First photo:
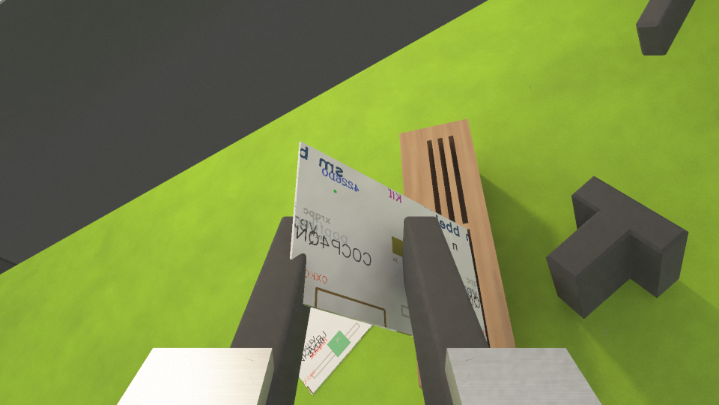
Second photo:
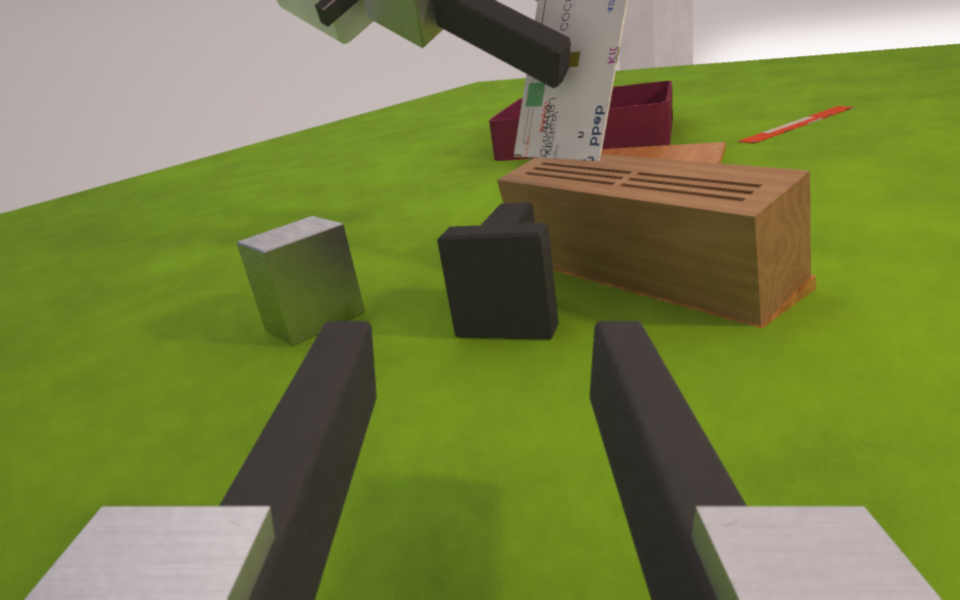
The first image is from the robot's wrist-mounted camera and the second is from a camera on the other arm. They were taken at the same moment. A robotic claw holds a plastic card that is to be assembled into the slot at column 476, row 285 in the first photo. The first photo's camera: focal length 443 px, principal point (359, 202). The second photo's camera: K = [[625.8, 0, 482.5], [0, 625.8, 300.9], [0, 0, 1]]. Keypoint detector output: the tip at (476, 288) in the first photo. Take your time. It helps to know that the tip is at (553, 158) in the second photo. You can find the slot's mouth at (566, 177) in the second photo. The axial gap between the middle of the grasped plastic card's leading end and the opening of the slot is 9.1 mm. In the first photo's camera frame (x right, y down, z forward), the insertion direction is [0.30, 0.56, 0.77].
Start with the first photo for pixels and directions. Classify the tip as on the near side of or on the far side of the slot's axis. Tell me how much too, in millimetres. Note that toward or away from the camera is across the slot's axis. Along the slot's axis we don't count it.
near side, 5 mm

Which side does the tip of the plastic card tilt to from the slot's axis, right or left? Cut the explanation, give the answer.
right

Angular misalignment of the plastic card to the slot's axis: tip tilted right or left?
right
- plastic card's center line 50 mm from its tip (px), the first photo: (384, 249)
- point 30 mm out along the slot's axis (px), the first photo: (468, 251)
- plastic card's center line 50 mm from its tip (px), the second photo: (572, 44)
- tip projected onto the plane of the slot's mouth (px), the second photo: (557, 177)
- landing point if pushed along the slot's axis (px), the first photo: (478, 297)

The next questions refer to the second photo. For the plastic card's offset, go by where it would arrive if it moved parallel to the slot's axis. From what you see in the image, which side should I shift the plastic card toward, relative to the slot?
The right

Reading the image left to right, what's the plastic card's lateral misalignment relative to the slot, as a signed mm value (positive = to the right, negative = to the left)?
-4 mm
